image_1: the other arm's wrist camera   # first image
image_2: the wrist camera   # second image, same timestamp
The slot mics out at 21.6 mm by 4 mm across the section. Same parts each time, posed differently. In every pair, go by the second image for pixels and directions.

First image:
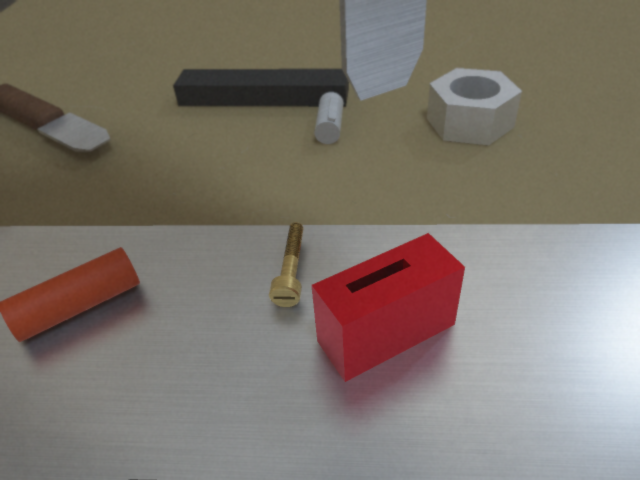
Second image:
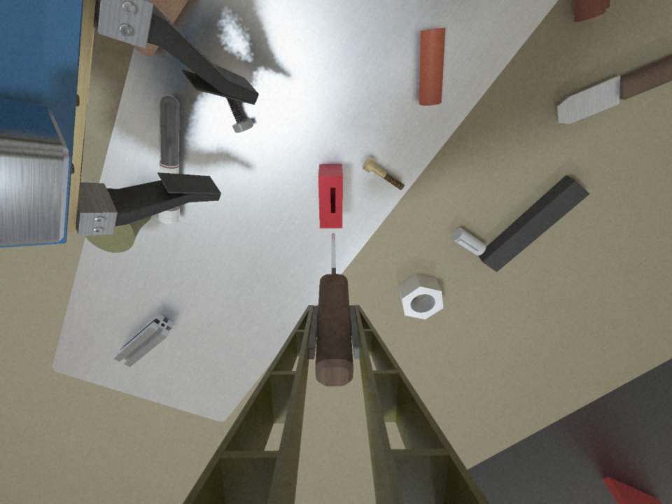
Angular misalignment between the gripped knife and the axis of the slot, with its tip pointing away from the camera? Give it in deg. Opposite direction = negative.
0
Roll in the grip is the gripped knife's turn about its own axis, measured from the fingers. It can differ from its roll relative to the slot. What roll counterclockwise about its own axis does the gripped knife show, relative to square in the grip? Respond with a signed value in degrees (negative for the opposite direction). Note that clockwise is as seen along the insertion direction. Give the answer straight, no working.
0
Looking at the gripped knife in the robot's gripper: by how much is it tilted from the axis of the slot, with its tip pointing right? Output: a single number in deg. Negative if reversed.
0

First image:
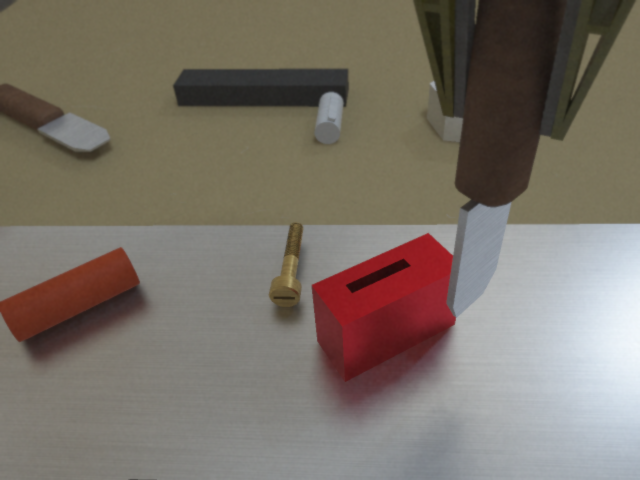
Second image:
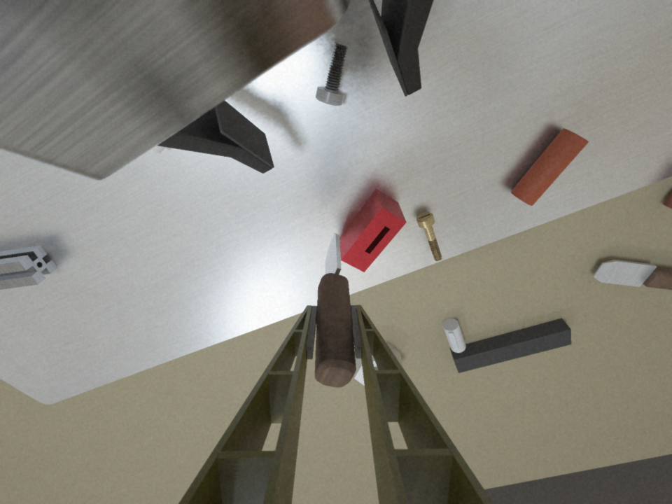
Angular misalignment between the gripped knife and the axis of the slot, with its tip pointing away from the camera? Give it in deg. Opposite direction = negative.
0
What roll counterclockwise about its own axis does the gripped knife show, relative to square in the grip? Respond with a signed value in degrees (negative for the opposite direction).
-19
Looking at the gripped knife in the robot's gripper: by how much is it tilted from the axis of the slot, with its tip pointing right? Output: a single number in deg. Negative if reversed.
0

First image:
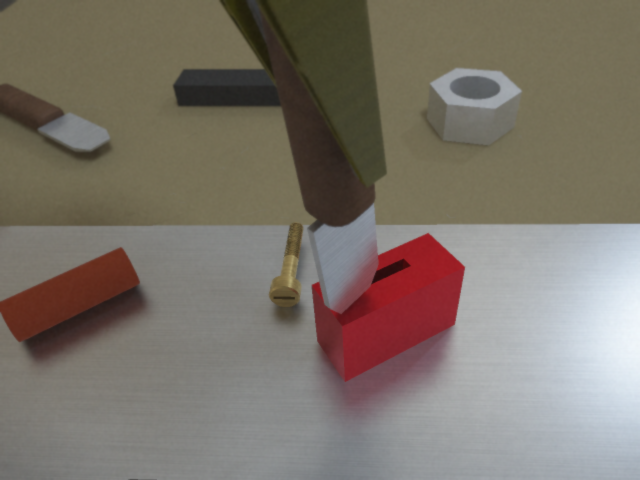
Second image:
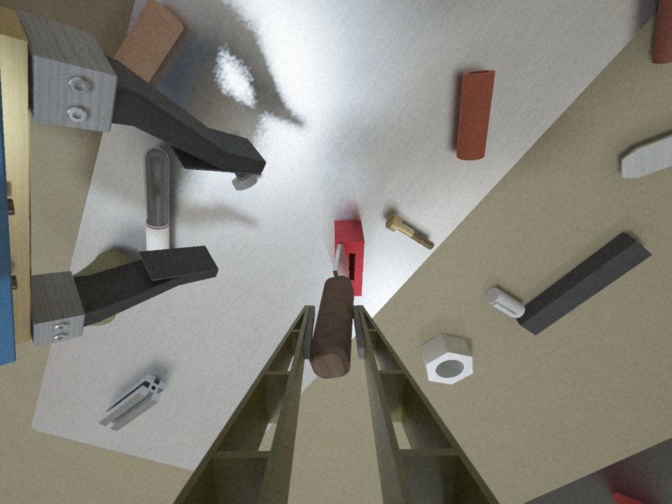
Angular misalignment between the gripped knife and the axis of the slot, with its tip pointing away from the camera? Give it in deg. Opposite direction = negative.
8
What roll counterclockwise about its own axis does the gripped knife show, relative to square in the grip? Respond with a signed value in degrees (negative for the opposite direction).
15
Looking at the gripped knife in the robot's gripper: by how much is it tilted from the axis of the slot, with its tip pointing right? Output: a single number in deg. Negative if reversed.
5

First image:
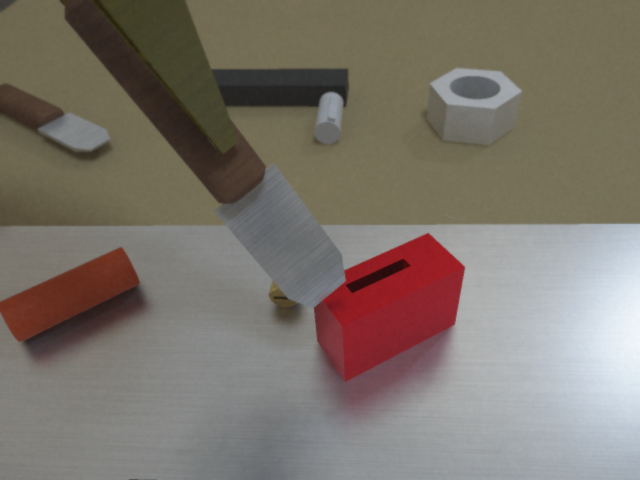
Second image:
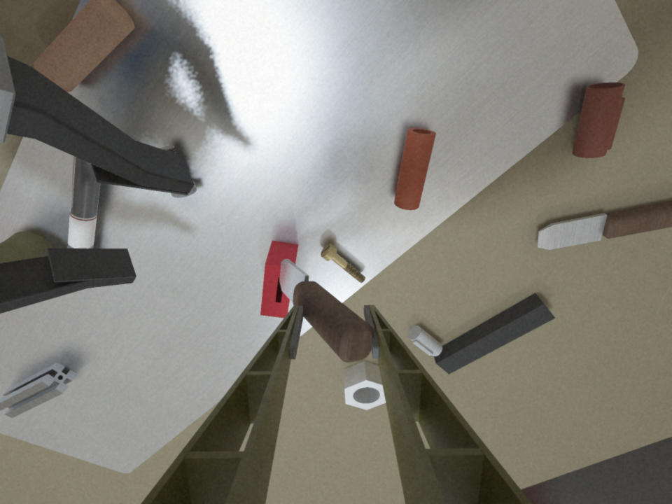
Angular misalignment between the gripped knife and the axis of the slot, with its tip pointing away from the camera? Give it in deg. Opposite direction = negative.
24
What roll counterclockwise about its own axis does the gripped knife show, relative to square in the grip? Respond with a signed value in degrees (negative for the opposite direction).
-8
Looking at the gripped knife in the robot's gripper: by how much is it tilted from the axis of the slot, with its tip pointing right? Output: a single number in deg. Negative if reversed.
-21

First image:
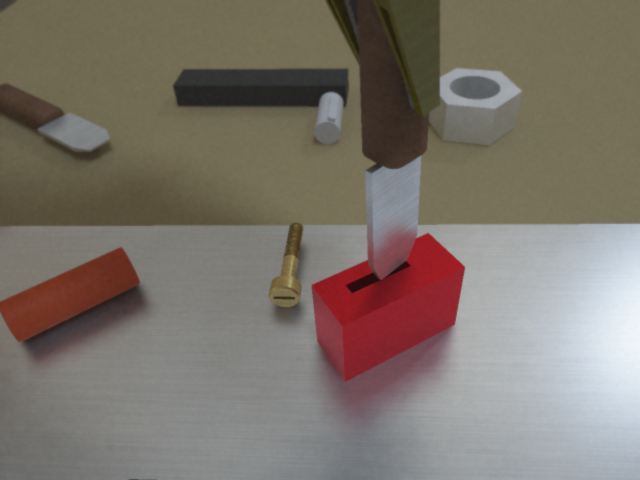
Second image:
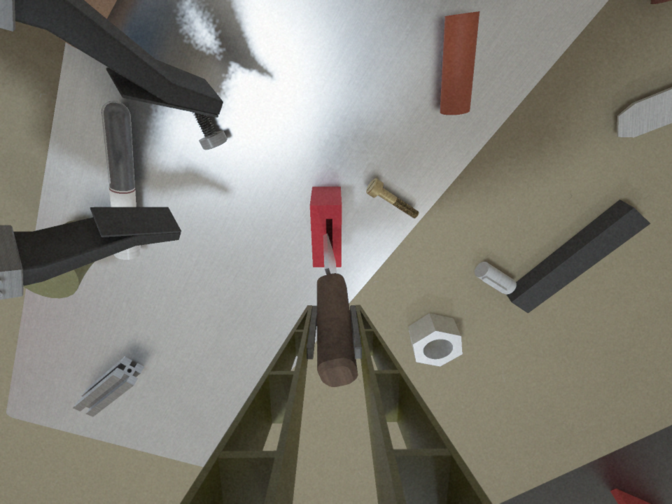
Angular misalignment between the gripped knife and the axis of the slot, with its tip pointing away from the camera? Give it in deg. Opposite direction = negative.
0
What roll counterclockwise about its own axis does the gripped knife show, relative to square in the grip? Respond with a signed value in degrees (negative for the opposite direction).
15
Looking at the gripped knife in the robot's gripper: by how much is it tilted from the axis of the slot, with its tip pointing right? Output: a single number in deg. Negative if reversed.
-2

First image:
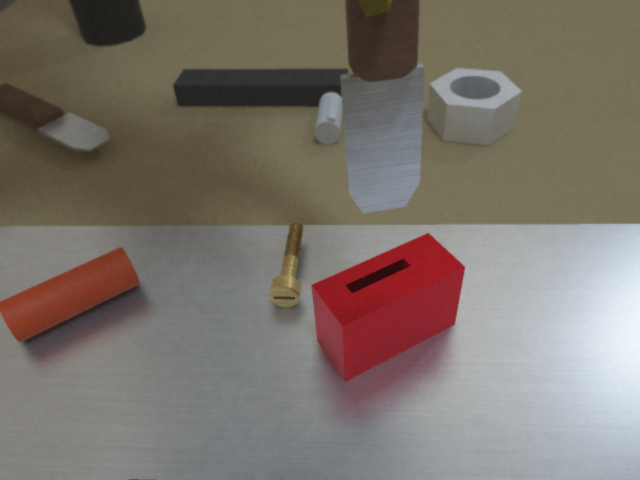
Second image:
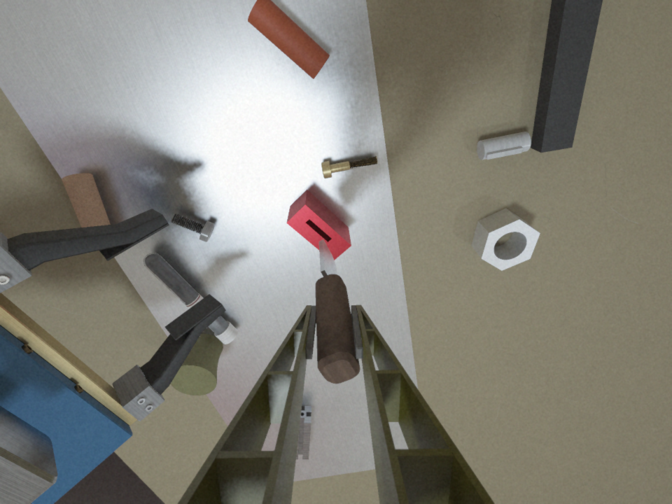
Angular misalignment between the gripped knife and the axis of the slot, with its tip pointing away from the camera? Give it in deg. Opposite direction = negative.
2
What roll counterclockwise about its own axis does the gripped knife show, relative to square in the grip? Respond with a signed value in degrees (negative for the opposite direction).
24
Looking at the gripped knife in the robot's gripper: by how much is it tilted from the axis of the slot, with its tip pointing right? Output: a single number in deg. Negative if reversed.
-2
